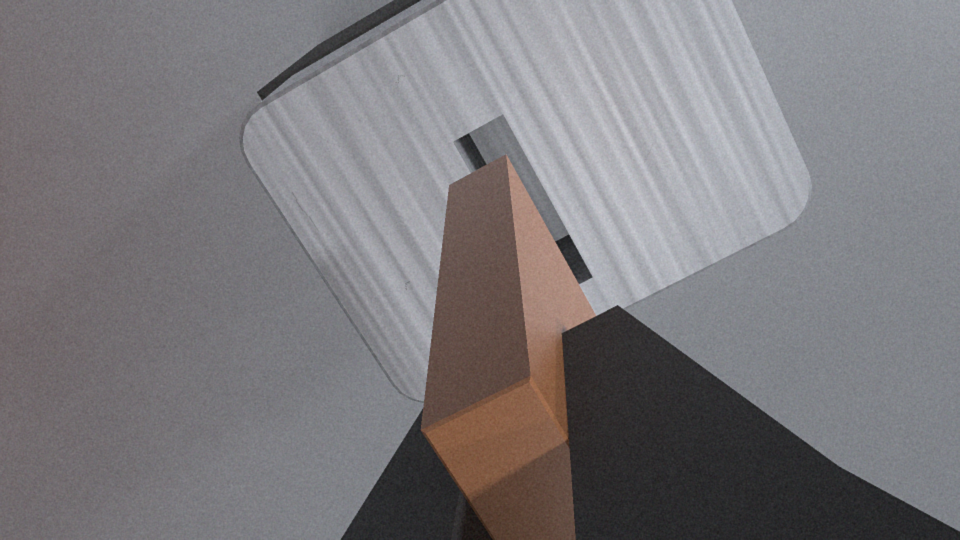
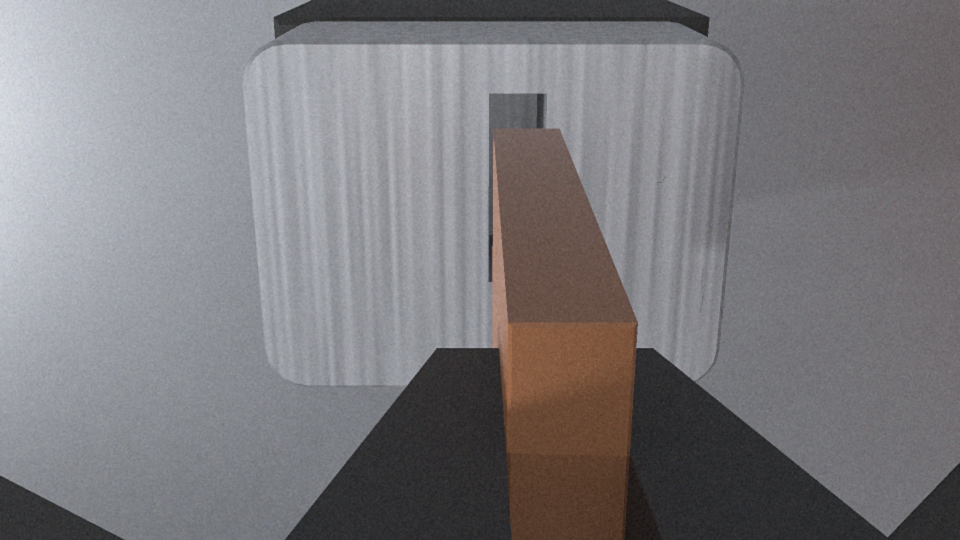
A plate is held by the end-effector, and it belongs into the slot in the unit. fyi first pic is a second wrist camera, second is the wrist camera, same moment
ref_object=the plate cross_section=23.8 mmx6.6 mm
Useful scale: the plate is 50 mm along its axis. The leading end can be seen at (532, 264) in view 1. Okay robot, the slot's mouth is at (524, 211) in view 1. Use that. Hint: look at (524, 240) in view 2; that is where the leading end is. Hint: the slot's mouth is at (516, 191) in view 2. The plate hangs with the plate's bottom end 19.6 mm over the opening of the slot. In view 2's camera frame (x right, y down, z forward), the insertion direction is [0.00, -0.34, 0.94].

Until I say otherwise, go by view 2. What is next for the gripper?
It's lined up and straight, so guide it straight in.

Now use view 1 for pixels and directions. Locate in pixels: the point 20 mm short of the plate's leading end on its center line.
(544, 344)

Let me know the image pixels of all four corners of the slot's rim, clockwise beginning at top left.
(452, 141), (503, 114), (592, 277), (544, 301)

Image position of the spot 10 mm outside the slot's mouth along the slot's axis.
(528, 236)

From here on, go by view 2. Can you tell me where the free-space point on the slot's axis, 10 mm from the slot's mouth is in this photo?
(520, 214)

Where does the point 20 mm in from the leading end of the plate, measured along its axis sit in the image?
(535, 314)

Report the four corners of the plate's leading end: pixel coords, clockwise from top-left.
(493, 128), (559, 128), (553, 344), (492, 344)

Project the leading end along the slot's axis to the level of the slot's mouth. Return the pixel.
(517, 191)

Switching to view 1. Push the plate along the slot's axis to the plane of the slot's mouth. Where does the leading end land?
(523, 211)

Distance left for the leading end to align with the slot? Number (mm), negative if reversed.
0
